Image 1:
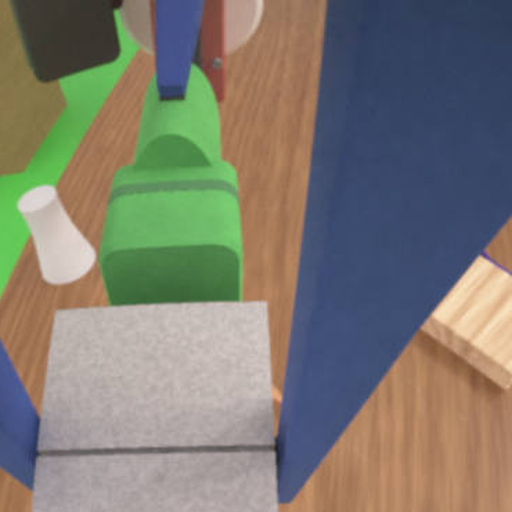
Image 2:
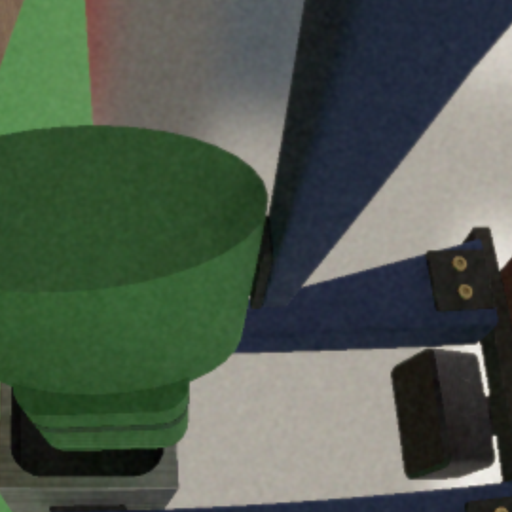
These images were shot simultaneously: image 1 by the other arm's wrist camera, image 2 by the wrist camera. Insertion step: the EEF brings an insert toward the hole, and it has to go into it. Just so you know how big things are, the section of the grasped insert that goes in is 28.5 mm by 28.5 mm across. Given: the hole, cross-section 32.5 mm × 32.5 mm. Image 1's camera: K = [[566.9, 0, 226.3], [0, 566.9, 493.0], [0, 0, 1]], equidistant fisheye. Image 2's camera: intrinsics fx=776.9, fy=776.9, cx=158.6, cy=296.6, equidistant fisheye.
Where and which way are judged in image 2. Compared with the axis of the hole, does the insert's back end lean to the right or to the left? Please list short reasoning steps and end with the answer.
Tip at [114, 380]
50 mm back along its center line: [85, 278]
If it were straight, that would be at [128, 272]
The difference has a component of 42.2 px to the left
At about 7.18 px/mm, that's 42.2 / 7.18 = 5.9 mm
Its back end leans asin(5.9 / 50) = 7° that way, so its tip points to the right
So: left
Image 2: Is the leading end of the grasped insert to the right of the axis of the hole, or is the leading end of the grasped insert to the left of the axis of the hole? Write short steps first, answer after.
Tip at [114, 380], hole at [87, 402]
Gap along the axis ≈ 11.9 mm
Pushed straight in, it lands at [112, 397]
Its miss has a component of 24.9 px to the right
Scale that way ≈ 4.69 px/mm
Offset = 24.9 / 4.69 = 5.3 mm
So: right
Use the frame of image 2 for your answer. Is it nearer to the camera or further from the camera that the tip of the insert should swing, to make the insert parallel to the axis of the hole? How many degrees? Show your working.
If it were straight, the insert would be seen about 18° from end-on
It's seen about 17° from end-on
Its back end leans 18 - 17 = 1° nearer to the camera, so its tip points further from the camera
So: nearer, 1 degree
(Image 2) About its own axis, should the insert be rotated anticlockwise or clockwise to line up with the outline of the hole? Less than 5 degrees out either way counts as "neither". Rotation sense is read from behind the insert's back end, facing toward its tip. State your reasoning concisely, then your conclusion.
Across its tip, its midline runs from [47, 383] to [182, 378]
Matched to the hole, that would run from [47, 383] to [182, 378]
So it's rolled about 0°
So: neither
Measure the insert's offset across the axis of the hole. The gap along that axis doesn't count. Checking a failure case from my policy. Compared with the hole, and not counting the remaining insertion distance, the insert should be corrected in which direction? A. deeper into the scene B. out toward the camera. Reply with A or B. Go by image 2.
B
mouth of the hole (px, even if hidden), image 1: [169, 356]
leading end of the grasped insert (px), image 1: [173, 294]
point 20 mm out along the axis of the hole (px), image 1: [172, 280]
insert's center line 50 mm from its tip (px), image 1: [179, 164]
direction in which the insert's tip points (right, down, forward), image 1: [0.03, 0.91, -0.41]
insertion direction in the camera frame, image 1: [0.02, 0.96, -0.29]
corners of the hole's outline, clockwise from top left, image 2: [13, 330], [160, 331], [166, 476], [9, 476]
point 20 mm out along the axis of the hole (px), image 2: [87, 373]
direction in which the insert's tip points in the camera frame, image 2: [0.03, 0.39, 0.92]
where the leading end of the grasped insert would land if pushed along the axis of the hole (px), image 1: [171, 342]
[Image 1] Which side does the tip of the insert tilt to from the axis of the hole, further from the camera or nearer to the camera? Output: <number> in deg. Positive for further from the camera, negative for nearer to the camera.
-7
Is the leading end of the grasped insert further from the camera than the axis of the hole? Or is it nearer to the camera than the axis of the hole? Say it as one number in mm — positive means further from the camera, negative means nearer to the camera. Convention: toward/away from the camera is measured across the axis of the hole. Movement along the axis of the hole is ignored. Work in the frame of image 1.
-5.5
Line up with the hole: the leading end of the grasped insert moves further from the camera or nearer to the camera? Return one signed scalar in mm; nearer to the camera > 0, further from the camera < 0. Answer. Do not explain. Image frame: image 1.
-5.5
